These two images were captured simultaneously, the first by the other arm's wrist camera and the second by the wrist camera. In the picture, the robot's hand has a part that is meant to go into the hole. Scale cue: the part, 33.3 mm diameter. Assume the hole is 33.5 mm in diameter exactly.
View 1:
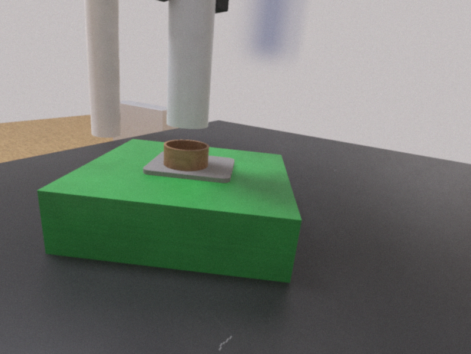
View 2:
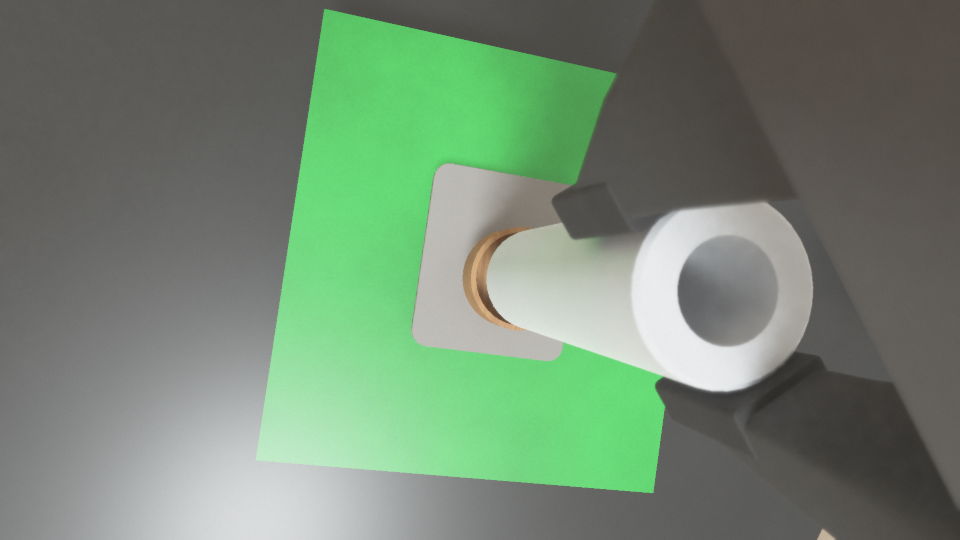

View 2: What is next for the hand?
It's lined up and straight, so push it straight in.

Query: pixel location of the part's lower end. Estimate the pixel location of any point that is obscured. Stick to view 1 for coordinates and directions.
(187, 124)

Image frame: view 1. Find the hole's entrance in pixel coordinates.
(186, 144)

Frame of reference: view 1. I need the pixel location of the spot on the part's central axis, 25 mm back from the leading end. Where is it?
(188, 93)

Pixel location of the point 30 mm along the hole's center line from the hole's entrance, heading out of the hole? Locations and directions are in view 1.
(188, 108)

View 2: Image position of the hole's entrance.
(521, 278)

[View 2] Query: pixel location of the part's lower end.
(535, 279)

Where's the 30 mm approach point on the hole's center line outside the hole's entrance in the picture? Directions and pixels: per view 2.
(547, 280)

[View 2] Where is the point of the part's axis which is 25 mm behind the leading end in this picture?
(559, 280)

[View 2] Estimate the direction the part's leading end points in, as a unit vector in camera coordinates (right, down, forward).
[-0.20, 0.00, 0.98]

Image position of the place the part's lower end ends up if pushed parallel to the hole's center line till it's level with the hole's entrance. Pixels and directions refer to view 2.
(521, 278)

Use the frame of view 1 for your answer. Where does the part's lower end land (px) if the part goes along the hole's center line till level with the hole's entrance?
(186, 144)

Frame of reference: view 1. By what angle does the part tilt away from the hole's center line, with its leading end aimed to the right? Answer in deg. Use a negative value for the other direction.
0

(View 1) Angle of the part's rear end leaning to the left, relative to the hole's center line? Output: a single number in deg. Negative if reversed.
0
